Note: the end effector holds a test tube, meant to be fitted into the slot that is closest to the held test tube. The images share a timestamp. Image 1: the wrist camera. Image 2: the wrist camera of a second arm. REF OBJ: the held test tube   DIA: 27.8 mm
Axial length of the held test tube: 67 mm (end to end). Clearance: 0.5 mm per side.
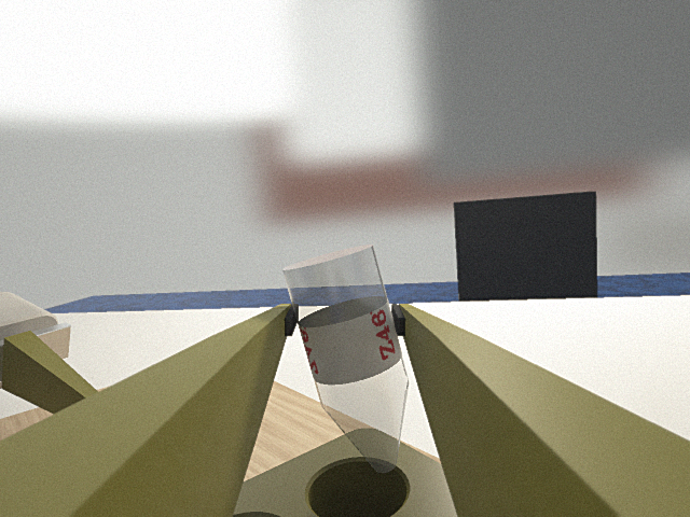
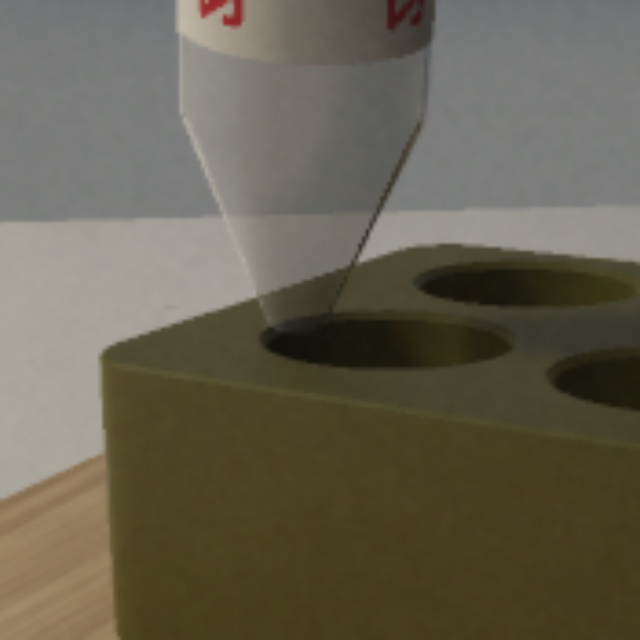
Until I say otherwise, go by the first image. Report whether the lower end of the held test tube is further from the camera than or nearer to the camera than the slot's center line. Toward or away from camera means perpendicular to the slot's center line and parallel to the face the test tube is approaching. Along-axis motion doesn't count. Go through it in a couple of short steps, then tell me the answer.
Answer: The first image: tip at [385, 465], slot at [357, 487]
The second image: tip at [296, 321], slot at [389, 338]
Let g be the gap along the axis, d the offset away from the first image's camera, and s the offset to the right in the first image
s ≈ 9.0 mm
In the first image it looks 5.1 mm out along the axis: 0.82 g + 0.57 d - 0.02 s = 5.1
In the second image it looks -11.1 mm across the axis (right is positive): -0.92 d - 0.39 s = -11.1
Solving: g = 0.7 mm, d = 8.2 mm
=> further
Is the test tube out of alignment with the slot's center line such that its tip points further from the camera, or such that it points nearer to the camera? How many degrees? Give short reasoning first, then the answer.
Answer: If it were straight, the test tube would be seen about 57° from end-on
It's seen about 59° from end-on
Its rear end leans 59 - 57 = 2° further from the camera, so its tip points nearer to the camera
=> 2° nearer
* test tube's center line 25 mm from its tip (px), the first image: [364, 390]
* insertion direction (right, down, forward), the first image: [0.08, 0.99, 0.12]
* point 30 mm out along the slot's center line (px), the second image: [391, 65]
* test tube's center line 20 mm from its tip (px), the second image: [301, 153]
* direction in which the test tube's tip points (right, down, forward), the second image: [-0.05, 0.79, 0.61]
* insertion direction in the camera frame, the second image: [0.00, 0.89, 0.46]
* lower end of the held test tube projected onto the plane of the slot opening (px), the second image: [296, 327]
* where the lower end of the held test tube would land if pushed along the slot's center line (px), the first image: [385, 468]
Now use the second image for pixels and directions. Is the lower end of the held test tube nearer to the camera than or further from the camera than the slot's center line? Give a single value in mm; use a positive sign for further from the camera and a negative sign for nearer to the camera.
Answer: 5.3
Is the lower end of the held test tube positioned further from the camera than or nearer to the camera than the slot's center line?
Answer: further
